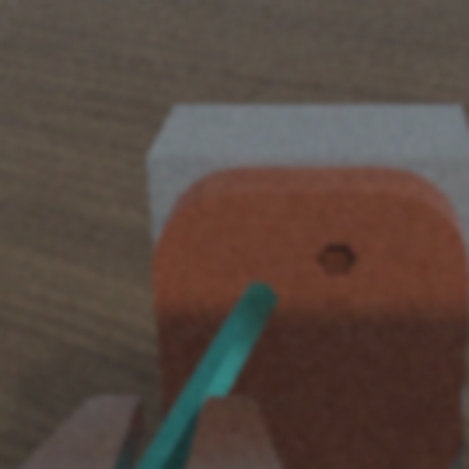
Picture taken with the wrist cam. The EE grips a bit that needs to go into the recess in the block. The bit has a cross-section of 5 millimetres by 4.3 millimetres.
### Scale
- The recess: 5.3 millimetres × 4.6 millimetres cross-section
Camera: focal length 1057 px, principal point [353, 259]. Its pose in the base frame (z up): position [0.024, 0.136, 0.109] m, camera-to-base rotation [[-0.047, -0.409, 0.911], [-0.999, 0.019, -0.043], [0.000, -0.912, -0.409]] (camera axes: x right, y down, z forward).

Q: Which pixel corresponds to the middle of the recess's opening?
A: [336, 261]
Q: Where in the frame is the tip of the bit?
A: [262, 294]
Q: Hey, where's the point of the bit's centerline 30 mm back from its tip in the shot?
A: [167, 456]
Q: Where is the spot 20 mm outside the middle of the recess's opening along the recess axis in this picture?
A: [334, 332]
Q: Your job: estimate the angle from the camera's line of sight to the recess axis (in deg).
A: 24°
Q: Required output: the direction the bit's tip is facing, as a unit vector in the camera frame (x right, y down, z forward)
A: [0.28, -0.56, 0.78]
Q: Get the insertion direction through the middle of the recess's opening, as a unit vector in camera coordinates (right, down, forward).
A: [0.00, -0.41, 0.91]
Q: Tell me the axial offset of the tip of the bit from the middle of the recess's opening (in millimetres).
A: 3.5 mm
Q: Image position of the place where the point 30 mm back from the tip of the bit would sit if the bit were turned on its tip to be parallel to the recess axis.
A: [239, 419]
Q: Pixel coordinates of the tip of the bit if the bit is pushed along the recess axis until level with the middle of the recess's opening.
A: [264, 282]
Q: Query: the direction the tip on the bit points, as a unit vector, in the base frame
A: [0.93, -0.32, 0.19]
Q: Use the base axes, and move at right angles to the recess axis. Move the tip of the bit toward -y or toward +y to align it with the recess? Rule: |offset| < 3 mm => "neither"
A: -y
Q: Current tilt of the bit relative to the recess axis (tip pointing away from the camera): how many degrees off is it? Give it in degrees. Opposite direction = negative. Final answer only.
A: -13
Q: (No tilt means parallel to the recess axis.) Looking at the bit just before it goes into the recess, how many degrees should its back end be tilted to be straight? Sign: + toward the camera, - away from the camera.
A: +13°
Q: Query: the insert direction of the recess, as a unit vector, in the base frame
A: [1.00, -0.05, 0.00]
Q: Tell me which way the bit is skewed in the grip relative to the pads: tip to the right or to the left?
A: Right
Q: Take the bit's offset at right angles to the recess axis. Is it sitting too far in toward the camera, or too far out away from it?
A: Too far out away from it
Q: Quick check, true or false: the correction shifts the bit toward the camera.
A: True
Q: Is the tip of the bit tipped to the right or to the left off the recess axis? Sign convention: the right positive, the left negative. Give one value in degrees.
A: 15
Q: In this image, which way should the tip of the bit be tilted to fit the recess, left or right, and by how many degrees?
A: Left, 15 degrees
